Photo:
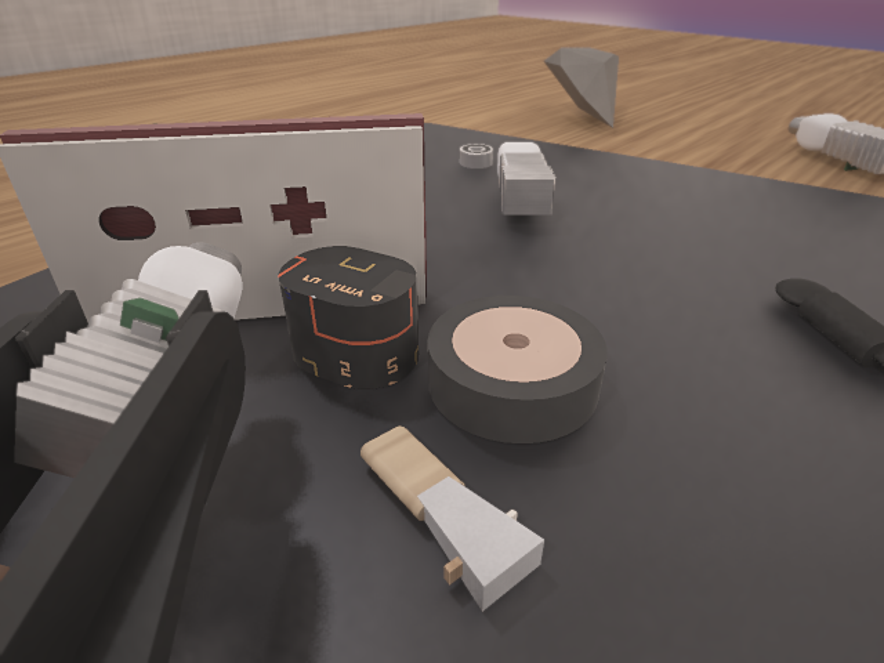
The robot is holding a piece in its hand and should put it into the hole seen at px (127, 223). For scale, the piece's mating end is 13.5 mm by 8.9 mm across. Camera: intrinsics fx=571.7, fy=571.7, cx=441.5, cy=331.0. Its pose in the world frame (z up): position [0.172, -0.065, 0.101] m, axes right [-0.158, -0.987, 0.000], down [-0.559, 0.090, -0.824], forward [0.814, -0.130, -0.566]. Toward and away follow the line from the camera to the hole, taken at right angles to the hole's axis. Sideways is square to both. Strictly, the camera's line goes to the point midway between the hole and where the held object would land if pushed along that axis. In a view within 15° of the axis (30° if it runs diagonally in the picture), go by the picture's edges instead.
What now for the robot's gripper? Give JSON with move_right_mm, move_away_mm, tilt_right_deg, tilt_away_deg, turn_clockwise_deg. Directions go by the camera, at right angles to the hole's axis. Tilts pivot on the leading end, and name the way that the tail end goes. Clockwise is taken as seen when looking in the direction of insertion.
{"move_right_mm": -21.9, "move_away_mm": 18.0, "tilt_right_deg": 7, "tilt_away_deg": -6, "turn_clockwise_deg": -24}
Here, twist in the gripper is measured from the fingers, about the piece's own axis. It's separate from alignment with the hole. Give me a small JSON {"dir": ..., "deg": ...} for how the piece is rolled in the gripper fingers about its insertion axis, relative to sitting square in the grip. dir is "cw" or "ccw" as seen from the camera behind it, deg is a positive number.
{"dir": "cw", "deg": 24.4}
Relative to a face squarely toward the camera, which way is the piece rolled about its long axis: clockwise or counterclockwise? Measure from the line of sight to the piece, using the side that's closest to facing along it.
counterclockwise
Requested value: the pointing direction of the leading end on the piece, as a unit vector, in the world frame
[0.99, -0.16, 0.00]
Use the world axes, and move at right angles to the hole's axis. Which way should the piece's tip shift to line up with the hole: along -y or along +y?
+y
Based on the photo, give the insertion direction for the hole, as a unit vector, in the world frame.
[1.00, 0.00, 0.00]
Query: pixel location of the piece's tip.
(214, 261)
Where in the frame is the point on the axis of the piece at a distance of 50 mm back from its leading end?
(117, 399)
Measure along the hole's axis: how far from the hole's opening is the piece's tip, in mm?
29.8 mm
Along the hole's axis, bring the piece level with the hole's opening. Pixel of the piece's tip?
(232, 213)
